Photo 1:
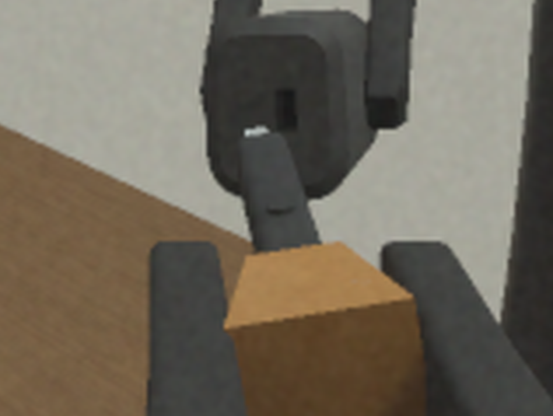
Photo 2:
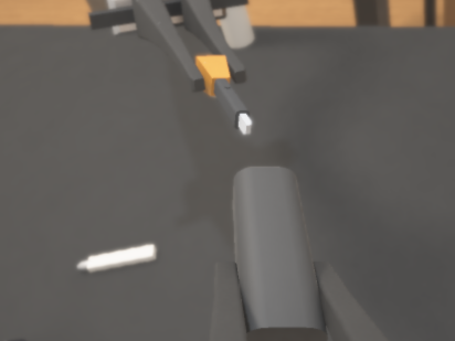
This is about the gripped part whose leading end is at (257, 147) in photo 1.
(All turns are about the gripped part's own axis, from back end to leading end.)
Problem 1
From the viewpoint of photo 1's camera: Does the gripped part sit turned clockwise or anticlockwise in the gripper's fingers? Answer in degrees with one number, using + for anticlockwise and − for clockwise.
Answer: 9
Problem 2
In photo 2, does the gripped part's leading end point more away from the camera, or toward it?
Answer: Toward
